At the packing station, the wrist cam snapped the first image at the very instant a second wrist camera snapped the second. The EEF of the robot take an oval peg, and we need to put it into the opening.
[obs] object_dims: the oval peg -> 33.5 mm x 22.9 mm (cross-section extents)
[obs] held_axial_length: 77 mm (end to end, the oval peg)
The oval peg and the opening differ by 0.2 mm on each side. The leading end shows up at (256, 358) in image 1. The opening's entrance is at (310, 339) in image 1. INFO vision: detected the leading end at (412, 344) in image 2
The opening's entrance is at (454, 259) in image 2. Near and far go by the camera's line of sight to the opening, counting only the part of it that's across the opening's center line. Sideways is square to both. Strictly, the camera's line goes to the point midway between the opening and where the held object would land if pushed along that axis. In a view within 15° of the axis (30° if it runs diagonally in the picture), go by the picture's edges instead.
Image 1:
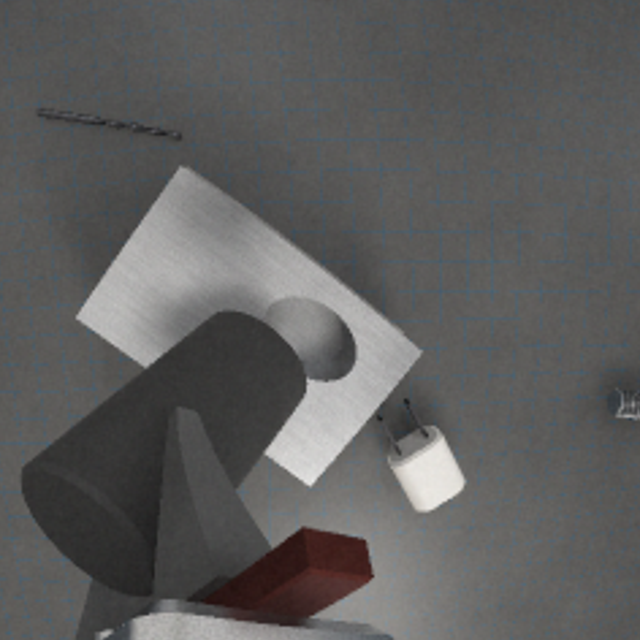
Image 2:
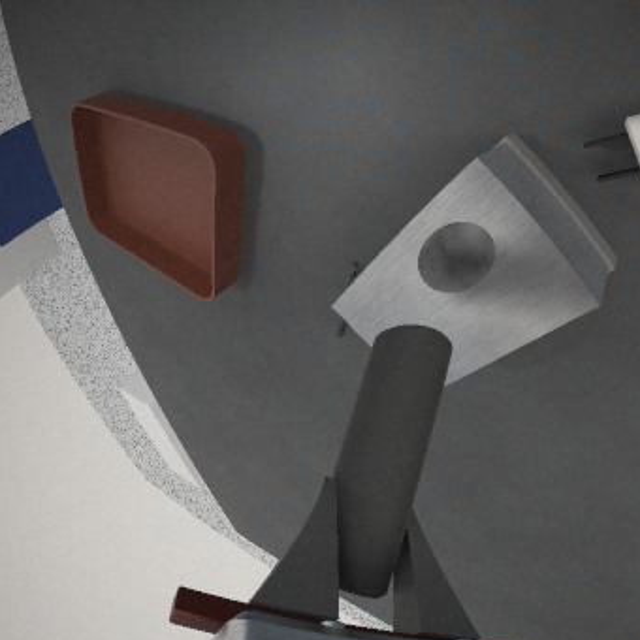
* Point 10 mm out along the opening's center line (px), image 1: (315, 346)
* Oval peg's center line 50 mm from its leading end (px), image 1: (162, 456)
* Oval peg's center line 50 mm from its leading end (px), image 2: (369, 494)
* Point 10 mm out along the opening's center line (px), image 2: (443, 270)
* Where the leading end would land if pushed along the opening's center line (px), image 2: (447, 302)
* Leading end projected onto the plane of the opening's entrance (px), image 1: (252, 337)
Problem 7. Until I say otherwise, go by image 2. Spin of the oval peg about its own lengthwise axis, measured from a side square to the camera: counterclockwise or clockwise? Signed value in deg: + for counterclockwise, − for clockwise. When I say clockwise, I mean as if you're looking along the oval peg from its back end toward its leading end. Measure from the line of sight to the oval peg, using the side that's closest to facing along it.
-24
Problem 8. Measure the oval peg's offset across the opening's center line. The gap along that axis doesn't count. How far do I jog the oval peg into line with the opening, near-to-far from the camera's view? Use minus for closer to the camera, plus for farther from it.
-17 mm
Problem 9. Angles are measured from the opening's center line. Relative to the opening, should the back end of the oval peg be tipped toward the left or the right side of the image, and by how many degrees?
Toward the left side, 23 degrees
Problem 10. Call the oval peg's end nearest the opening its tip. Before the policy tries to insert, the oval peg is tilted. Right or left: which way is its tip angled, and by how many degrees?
Left, 23 degrees
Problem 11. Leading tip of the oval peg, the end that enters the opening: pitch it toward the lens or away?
Away
